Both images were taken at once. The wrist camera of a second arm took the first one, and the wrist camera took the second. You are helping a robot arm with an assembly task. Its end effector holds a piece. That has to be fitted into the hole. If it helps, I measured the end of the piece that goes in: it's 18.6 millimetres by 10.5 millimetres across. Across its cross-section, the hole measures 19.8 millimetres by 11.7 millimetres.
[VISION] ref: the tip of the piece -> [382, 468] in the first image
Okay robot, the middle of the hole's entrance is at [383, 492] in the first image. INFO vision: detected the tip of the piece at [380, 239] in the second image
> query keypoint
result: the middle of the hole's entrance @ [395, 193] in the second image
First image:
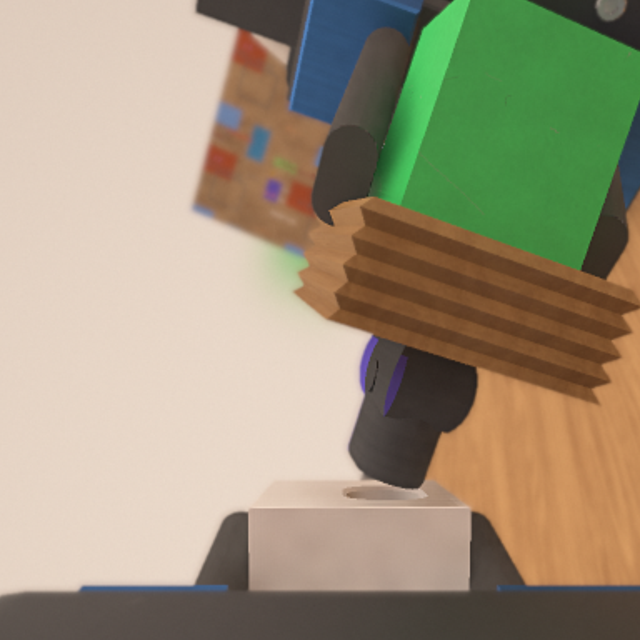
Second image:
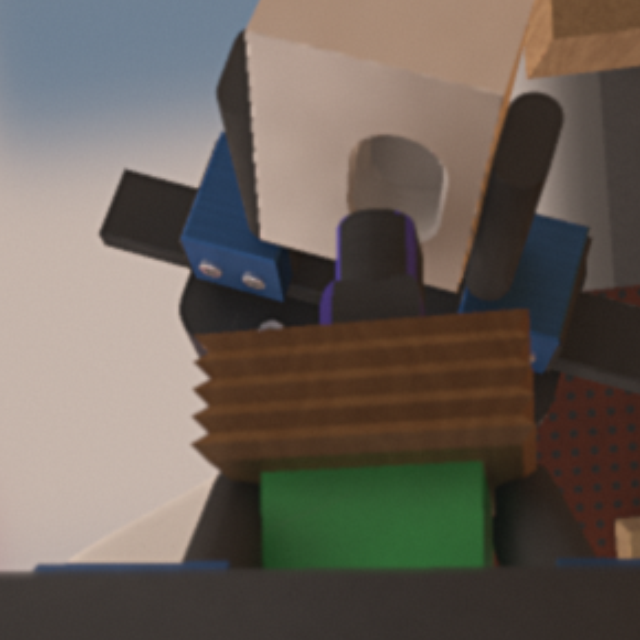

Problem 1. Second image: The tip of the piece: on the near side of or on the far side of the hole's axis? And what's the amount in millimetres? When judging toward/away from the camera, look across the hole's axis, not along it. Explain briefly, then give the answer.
The second image: tip at [380, 239], hole at [395, 193]
The first image: tip at [382, 468], hole at [383, 492]
Let g be the gap along the axis, d the offset away from the second image's camera, and s the offset to the right in the second image
s ≈ 0.3 mm
In the second image it looks 6.4 mm out along the axis: 0.79 g + 0.62 d = 6.4
In the first image it looks 3.7 mm out along the axis: 0.99 g - 0.11 d - 0.01 s = 3.7
Solving: g = 4.3 mm, d = 4.9 mm
Answer: far side, 4.9 mm
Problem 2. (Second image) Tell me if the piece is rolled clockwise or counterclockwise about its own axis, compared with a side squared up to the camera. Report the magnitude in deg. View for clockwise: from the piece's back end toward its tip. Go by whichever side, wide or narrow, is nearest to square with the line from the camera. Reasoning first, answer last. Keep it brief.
Across its tip, its midline runs from [344, 243] to [417, 236]
Square to the camera, that would run from [343, 241] to [418, 238]
So it's rolled about 8° counterclockwise
Answer: counterclockwise, 8 degrees
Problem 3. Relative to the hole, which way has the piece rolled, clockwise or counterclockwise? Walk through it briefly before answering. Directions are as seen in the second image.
Across its tip, its midline runs from [344, 243] to [417, 236]
Matched to the hole, that would run from [343, 240] to [417, 239]
So it's rolled about 11° counterclockwise
Answer: counterclockwise
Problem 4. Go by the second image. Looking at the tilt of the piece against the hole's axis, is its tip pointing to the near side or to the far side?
near side
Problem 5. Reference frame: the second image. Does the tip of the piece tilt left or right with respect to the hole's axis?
left
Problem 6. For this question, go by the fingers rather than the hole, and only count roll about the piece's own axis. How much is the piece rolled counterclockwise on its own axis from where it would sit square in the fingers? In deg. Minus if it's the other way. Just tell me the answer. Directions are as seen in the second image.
+9
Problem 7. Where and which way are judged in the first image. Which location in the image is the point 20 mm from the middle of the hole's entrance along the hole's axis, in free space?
[384, 365]
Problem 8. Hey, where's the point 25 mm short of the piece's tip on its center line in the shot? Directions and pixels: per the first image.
[437, 308]
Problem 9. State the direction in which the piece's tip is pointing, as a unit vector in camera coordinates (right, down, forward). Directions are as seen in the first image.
[-0.30, 0.91, 0.29]
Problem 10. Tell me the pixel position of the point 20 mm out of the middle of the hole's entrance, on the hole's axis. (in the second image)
[351, 317]
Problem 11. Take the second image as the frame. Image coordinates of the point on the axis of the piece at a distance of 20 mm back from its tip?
[383, 381]
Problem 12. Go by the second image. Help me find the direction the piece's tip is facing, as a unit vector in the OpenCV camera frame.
[0.00, -0.96, 0.27]
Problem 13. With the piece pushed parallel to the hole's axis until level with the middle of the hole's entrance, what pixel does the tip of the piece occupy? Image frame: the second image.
[389, 215]
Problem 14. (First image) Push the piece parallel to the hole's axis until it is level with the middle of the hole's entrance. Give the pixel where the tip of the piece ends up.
[382, 495]
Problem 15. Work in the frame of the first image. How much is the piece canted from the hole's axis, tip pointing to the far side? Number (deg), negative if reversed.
+9
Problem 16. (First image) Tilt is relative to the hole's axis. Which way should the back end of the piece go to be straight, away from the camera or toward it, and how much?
Away from the camera, 9 degrees.
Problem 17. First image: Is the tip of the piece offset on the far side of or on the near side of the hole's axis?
near side
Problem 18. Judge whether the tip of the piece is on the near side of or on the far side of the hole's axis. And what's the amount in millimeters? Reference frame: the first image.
near side, 4.9 mm
